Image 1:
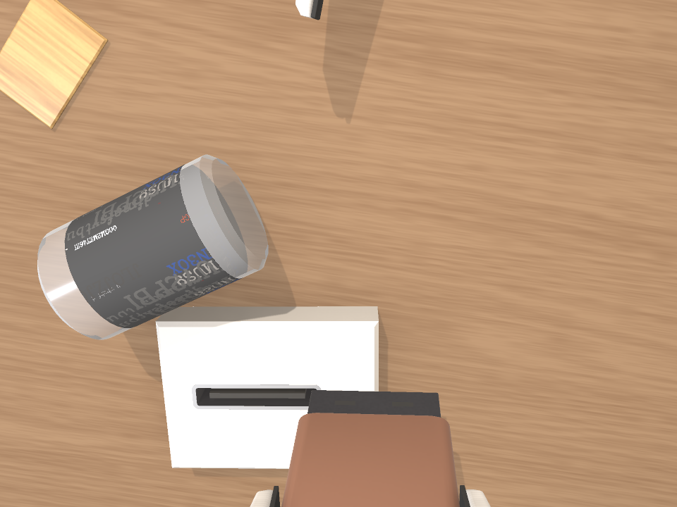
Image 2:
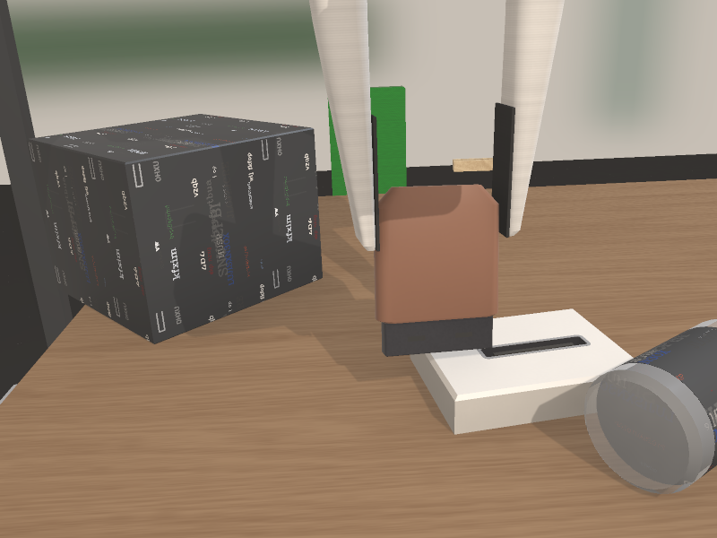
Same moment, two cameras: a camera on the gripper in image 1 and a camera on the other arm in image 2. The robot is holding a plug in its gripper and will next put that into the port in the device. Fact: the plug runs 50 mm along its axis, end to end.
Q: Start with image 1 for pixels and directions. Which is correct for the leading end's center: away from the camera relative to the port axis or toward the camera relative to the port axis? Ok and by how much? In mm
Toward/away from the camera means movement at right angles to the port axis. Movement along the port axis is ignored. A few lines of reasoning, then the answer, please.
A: Image 1: leading end at [374, 398], port at [256, 397]
Image 2: leading end at [437, 350], port at [534, 346]
Let g be the gap along the axis, d the offset away from image 1's camera, and s the offset to the right in image 1
s ≈ 32.5 mm
In image 1 it looks -9.3 mm out along the axis: 0.53 g + 0.83 d - 0.16 s = -9.3
In image 2 it looks -3.8 mm out along the axis: 0.89 g + 0.43 d - 0.14 s = -3.8
Solving: g = 4.7 mm, d = -7.9 mm
=> Toward, 7.9 mm
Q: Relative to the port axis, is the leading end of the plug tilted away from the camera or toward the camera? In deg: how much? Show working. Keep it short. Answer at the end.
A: Leading end at [374, 398]
30 mm back along its center line: [370, 491]
If it were straight, that would be at [377, 469]
The difference has a component of 24.7 px away from the camera
At about 3.84 px/mm, that's 24.7 / 3.84 = 6.4 mm
Its back end leans asin(6.4 / 30) = 12° that way, so its leading end points toward the camera
=> Toward, 12°
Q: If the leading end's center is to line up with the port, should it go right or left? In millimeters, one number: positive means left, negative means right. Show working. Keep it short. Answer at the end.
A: Leading end at [374, 398], port at [256, 397]
Gap along the axis ≈ 4.6 mm
Pushed straight in, it lands at [373, 389]
Its miss has a component of 115.0 px right
Scale that way ≈ 3.54 px/mm
Offset = 115.0 / 3.54 = 32.5 mm
=> 32.5
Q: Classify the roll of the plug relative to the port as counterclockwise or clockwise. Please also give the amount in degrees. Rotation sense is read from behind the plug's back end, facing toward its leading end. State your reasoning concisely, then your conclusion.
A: Across its leading end, its midline runs from [312, 396] to [438, 399]
Matched to the port, that would run from [312, 396] to [438, 400]
So it's rolled about 1° counterclockwise
=> Counterclockwise, 1°
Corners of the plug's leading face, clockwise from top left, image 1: [311, 389], [438, 392], [437, 407], [312, 404]
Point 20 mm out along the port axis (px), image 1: [242, 438]
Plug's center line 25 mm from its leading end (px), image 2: [437, 270]
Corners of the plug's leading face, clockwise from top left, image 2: [381, 352], [486, 343], [493, 348], [385, 357]
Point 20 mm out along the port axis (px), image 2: [537, 289]
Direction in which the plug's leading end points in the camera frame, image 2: [0.02, 0.99, 0.15]
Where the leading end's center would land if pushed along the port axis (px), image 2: [437, 363]
